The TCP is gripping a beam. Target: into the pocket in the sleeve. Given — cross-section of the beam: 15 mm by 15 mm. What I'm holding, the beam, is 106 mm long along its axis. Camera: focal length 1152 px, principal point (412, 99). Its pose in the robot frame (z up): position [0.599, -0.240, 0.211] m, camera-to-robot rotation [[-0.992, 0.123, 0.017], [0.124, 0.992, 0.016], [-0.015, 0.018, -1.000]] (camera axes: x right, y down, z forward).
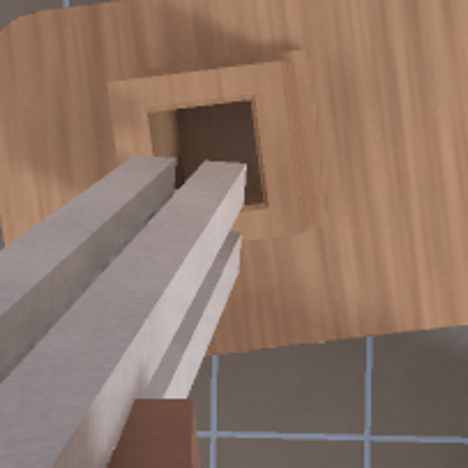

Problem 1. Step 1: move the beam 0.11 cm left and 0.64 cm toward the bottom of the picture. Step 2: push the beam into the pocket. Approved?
Not yet. That move goes the wrong way. Tilt the beam's rear end 4° left and 4° toward the top of the picture, pivoting on its tip. Turn it 12° counterclockwise, as seen from its rear end. Shift the beam 0.11 cm left and 0.64 cm toward the top of the picture. Then push it straight in.
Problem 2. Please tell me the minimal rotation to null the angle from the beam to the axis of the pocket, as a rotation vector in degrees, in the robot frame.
[4, 3, 0]
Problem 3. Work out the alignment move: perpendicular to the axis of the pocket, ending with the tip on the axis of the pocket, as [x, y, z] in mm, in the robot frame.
[0.3, -6.4, 0.0]
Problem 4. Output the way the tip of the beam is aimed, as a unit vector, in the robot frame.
[0.06, -0.07, -1.00]
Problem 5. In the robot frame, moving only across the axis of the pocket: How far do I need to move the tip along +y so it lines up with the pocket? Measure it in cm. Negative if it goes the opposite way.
-0.64
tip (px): (187, 214)
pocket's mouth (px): (204, 158)
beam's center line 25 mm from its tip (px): (156, 254)
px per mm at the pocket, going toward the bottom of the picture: 6.6
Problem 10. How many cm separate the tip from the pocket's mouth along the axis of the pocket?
Hard to tell when looking along the axis: probably 0.80 to 2.70 cm. A look from the side would settle it.
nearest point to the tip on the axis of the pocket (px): (178, 167)
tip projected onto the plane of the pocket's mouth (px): (211, 200)
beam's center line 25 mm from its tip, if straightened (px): (140, 240)
